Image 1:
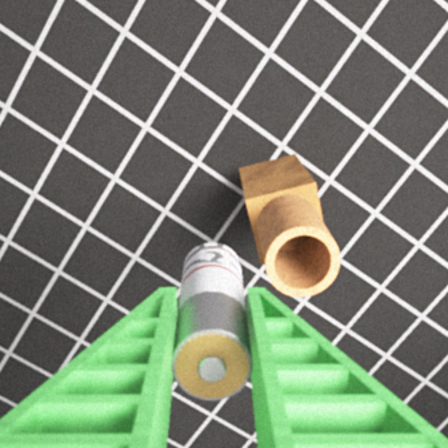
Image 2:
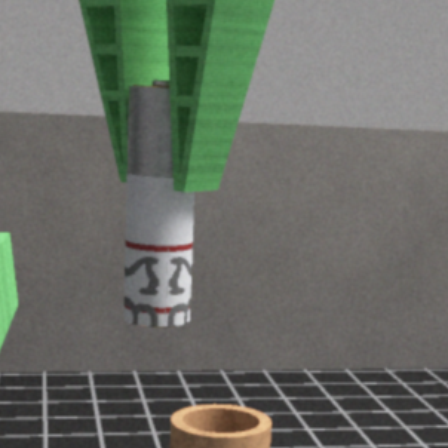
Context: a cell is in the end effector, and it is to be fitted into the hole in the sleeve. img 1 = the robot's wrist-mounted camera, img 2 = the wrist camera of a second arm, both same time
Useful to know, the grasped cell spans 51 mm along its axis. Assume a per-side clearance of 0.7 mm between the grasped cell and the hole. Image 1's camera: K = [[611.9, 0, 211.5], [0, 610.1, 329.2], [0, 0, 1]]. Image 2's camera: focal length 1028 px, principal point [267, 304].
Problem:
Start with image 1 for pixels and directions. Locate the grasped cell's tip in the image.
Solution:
[211, 269]
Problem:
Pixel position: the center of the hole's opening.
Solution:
[302, 262]
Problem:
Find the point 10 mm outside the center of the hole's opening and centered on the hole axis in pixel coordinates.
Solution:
[308, 275]
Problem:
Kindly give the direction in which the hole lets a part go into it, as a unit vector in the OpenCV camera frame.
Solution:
[0.00, -0.43, 0.90]
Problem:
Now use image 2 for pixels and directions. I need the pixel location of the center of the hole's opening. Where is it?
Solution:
[221, 420]
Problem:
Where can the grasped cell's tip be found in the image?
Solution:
[156, 320]
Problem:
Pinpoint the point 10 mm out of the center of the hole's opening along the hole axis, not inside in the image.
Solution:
[223, 372]
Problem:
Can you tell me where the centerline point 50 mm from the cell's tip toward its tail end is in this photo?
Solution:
[163, 86]
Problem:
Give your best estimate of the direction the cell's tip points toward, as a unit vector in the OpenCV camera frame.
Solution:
[-0.05, 0.98, 0.21]
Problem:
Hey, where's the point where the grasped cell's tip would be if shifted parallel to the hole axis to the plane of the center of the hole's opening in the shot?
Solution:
[154, 388]
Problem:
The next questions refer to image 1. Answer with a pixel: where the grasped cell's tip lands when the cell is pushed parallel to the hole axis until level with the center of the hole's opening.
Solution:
[211, 250]
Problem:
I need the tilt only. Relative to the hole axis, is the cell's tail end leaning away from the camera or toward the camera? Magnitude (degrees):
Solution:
0°
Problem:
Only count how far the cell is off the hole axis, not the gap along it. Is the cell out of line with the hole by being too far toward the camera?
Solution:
Yes
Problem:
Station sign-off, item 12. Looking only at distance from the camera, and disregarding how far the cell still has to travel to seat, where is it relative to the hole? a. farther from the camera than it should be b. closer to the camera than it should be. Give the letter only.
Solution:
b
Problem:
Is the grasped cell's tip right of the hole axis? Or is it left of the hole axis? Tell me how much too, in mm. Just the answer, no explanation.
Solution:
Left, 23 mm
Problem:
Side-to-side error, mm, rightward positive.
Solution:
-23 mm
